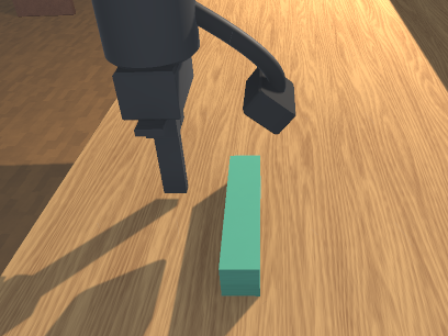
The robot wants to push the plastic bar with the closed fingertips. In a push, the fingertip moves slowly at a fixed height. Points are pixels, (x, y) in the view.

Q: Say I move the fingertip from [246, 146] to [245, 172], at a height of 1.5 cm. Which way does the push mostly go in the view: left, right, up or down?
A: down

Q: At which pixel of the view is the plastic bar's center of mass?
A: [243, 216]

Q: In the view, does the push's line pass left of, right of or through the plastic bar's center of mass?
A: Through it

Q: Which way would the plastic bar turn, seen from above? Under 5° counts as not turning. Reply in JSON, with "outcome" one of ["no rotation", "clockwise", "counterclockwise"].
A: {"outcome": "no rotation"}
